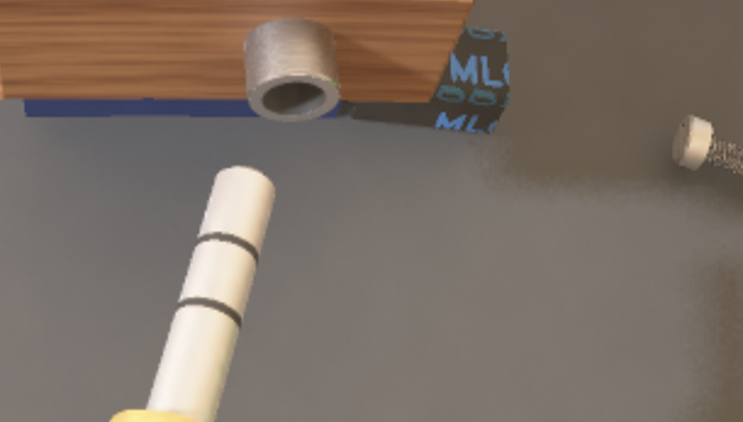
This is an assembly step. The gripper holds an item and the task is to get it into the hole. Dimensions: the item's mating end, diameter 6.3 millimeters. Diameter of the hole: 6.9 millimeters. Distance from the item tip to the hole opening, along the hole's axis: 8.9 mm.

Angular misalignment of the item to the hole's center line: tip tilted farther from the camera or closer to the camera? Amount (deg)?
Farther, 10 degrees
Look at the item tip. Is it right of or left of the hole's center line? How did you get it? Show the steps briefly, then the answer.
Tip at (247, 179), hole at (294, 98)
Gap along the axis ≈ 8.9 mm
Pushed straight in, it lands at (242, 105)
Its miss has a component of 51.5 px left
Scale that way ≈ 9.4 px/mm
Offset = 51.5 / 9.4 = 5.5 mm
Answer: Left
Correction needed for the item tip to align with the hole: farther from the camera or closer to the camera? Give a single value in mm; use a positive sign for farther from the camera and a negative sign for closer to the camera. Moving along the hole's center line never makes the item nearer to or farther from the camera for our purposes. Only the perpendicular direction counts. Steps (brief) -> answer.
Tip at (247, 179), hole at (294, 98)
Gap along the axis ≈ 8.9 mm
Pushed straight in, it lands at (242, 105)
Its miss has a component of 3.2 px farther from the camera
Scale that way ≈ 4.8 px/mm
Offset = 3.2 / 4.8 = 0.7 mm
Answer: -0.7
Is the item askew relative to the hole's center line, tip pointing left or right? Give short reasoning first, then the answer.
Tip at (247, 179)
20 mm back along its center line: (200, 346)
If it were straight, that would be at (256, 364)
The difference has a component of 54.2 px left
At about 10.4 px/mm, that's 54.2 / 10.4 = 5.2 mm
Its tail end leans asin(5.2 / 20) = 15° that way, so its tip points right
Answer: Right
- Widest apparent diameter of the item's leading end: 43 px
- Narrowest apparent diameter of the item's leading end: 24 px
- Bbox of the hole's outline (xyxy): [261, 81, 326, 114]
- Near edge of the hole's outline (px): (293, 81)
